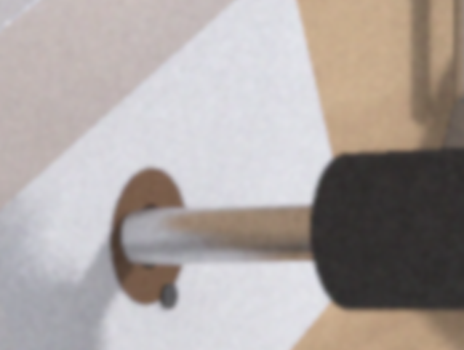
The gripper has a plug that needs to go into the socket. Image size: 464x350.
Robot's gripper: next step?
Swing the plug's back end 4° down in the image, pivoting on its tip. Shift the plug 2.6 mm away from the camera. Then guide it straight in.

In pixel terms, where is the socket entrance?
[149, 236]

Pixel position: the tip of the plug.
[132, 237]

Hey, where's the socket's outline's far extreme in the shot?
[167, 237]

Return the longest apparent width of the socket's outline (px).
64 px

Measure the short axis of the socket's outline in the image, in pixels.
35 px

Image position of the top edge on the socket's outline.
[151, 204]

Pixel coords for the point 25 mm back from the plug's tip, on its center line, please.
[442, 229]

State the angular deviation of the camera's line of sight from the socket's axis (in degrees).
56°

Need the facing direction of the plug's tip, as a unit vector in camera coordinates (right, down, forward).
[-0.85, 0.00, 0.52]

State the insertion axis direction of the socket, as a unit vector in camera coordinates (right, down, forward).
[-0.86, -0.07, 0.50]

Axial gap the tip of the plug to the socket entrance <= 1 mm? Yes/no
yes

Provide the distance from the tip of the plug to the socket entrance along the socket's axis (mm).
0.3 mm

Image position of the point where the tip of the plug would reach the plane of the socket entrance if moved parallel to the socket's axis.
[129, 237]

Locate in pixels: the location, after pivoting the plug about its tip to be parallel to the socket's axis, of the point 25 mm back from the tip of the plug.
[444, 257]
